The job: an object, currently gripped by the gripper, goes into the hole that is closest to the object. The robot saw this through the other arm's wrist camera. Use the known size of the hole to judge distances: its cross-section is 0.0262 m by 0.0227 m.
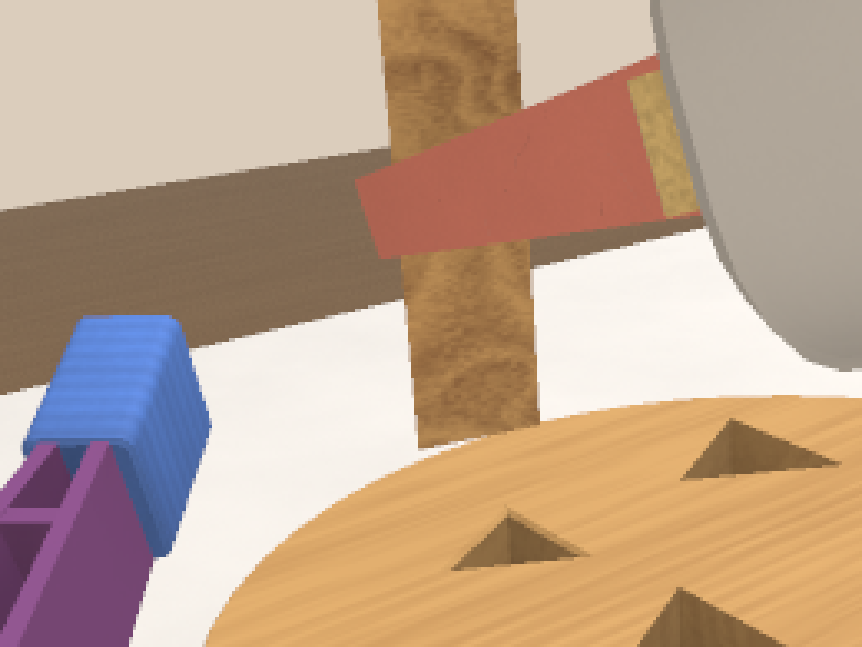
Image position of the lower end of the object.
(468, 424)

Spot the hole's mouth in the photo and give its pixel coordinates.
(512, 544)

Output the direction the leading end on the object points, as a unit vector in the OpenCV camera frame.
[0.02, 0.93, 0.36]

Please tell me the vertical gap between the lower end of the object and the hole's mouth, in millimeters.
26.9 mm

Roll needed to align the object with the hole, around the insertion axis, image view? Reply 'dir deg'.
cw 16

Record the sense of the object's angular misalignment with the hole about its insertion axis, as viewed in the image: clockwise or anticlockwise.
anticlockwise
